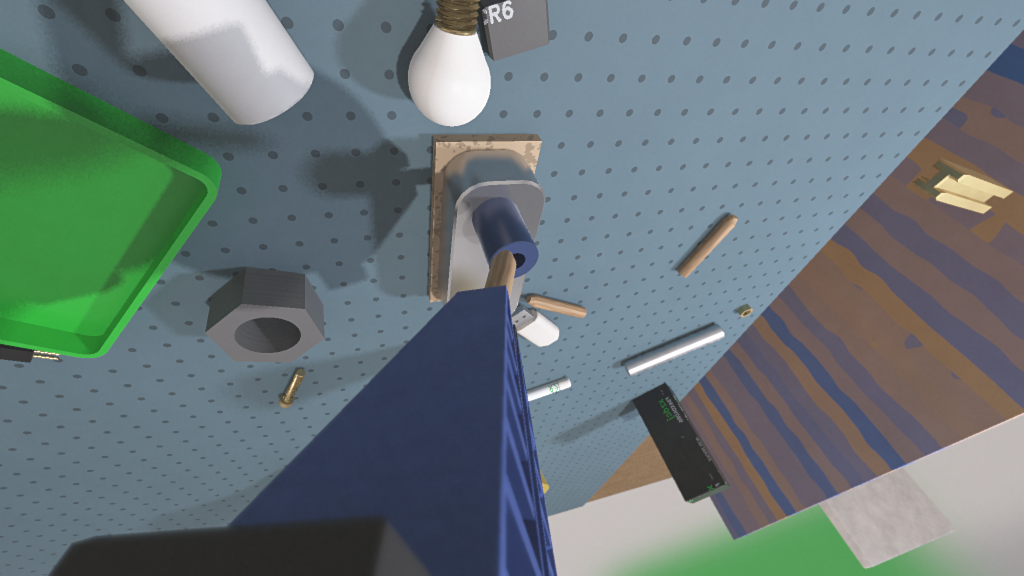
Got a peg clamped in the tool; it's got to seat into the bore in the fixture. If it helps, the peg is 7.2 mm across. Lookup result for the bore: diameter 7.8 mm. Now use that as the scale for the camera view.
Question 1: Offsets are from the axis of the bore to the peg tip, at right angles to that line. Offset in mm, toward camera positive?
13.5 mm

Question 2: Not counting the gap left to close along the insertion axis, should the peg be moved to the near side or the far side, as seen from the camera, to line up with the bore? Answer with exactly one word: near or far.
far

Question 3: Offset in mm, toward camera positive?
13.5 mm

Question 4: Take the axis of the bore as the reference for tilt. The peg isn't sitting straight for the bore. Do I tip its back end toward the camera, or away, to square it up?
Away

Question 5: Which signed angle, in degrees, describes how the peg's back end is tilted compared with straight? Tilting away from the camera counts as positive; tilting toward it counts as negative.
-18°

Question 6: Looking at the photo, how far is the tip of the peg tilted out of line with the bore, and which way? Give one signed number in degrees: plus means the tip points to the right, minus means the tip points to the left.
20°

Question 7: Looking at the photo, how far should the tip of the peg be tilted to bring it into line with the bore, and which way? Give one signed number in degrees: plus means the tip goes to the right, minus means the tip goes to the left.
-20°

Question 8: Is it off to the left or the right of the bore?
left

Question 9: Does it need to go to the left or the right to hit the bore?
right
